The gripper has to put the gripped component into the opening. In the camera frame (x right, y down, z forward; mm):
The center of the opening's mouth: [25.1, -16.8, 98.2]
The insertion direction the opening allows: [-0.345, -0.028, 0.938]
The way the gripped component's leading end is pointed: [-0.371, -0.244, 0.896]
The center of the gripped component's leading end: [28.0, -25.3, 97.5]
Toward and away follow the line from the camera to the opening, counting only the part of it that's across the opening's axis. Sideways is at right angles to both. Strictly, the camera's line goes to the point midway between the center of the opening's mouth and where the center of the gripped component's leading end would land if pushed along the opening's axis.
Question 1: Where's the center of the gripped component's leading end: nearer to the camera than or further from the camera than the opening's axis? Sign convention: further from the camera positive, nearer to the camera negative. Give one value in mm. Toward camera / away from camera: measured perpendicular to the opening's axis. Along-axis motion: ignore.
4.9
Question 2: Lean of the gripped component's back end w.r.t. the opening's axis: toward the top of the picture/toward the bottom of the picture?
Down
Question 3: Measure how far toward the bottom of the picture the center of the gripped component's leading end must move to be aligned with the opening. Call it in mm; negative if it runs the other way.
7.4
